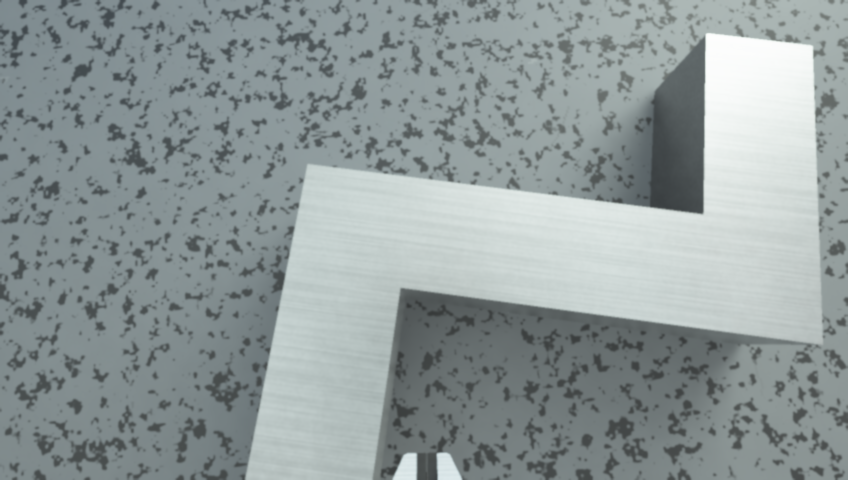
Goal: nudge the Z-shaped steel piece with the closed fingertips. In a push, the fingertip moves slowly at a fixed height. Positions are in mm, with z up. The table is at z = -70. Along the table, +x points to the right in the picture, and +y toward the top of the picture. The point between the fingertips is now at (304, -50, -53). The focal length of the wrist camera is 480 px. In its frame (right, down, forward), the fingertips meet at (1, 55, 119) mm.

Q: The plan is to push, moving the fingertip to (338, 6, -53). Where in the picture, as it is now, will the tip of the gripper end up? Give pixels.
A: (549, 241)

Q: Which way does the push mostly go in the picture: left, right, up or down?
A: up

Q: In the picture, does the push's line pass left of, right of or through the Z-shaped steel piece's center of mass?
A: Through it

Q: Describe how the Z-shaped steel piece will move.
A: It slides along with almost no turn.
